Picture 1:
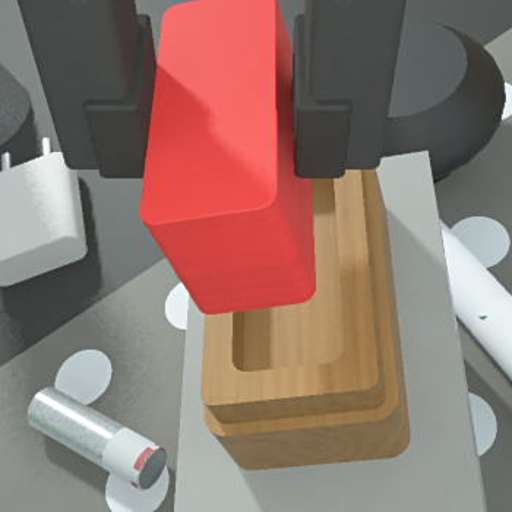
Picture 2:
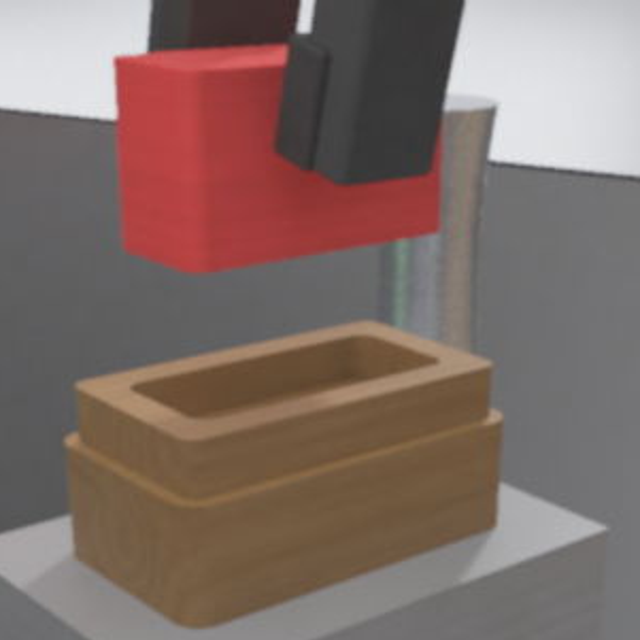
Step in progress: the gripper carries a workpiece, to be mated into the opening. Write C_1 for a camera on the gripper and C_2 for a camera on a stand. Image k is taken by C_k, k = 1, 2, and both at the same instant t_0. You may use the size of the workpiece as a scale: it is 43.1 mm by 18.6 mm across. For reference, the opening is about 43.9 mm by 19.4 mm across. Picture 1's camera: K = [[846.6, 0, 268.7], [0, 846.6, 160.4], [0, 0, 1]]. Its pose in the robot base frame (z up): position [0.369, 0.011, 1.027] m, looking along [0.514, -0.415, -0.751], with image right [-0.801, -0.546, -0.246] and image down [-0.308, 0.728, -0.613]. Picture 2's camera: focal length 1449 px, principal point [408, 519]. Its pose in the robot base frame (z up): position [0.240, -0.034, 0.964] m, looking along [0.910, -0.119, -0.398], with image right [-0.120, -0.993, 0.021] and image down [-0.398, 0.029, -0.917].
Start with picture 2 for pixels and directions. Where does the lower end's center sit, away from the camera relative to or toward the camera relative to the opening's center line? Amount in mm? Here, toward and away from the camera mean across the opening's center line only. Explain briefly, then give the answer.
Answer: Picture 2: lower end at [287, 239], opening at [290, 373]
Picture 1: lower end at [256, 194], opening at [285, 255]
Let g be the gap along the axis, d the offset away from picture 2's camera, and s the offset to the right in picture 2
s ≈ -0.2 mm
In picture 2 it looks 18.4 mm out along the axis: 0.95 g + 0.31 d = 18.4
In picture 1 it looks -0.3 mm across the axis (right is positive): -0.56 d + 0.83 s = -0.3
Solving: g = 19.3 mm, d = 0.2 mm
Answer: Away, 0.2 mm

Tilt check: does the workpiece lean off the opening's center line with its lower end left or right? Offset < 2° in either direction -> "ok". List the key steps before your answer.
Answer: Lower end at [287, 239]
20 mm back along its center line: [285, 90]
If it were straight, that would be at [285, 90]
The difference has a component of 0.3 px right
At about 7.54 px/mm, that's 0.3 / 7.54 = 0.0 mm
Its tail end leans asin(0.0 / 20) = 0° that way
Answer: ok

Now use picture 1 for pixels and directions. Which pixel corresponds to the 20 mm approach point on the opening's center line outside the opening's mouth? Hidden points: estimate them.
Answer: [257, 191]

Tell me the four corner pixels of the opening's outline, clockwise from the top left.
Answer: [237, 169], [332, 154], [345, 360], [231, 373]

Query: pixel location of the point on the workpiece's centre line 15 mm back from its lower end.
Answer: [231, 136]

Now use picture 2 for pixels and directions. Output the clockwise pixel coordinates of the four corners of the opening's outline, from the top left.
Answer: [121, 386], [364, 332], [448, 361], [200, 423]

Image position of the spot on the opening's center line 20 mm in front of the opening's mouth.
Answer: [288, 235]

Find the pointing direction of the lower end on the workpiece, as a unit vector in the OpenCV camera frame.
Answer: [-0.02, 0.92, 0.40]

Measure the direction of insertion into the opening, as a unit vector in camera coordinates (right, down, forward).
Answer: [-0.02, 0.92, 0.40]

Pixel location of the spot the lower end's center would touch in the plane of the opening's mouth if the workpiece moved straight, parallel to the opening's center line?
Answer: [288, 373]

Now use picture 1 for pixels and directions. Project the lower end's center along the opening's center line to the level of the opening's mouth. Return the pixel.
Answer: [284, 256]
